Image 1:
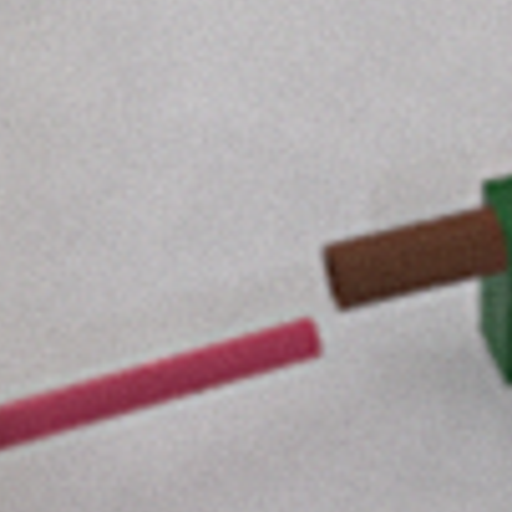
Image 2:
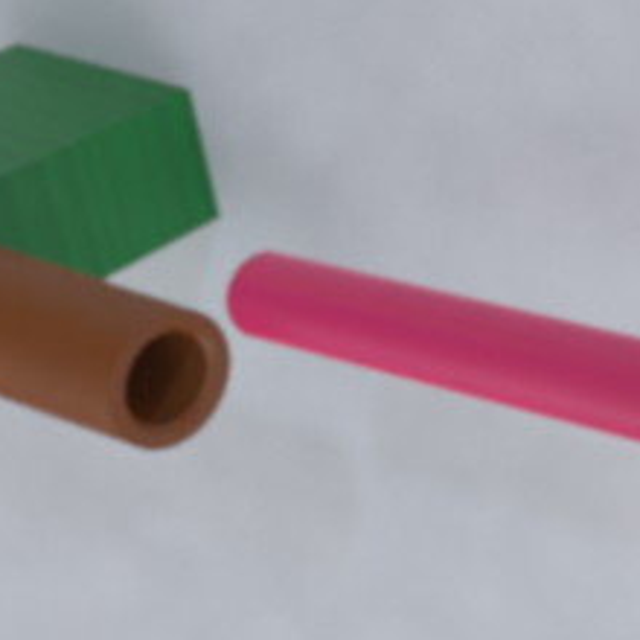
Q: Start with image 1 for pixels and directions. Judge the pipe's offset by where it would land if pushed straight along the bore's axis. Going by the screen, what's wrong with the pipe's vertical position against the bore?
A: It's low
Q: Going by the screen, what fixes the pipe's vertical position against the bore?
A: Bring it higher
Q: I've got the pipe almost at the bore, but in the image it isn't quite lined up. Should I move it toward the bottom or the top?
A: top
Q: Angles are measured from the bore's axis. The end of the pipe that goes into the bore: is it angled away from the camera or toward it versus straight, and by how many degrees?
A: Away from the camera, 8°
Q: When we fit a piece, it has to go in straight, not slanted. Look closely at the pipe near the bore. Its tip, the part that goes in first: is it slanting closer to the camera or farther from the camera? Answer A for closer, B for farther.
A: B
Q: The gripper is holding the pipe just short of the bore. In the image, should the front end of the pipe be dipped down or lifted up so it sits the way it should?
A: down
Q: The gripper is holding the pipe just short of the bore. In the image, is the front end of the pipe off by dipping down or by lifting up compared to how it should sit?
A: up
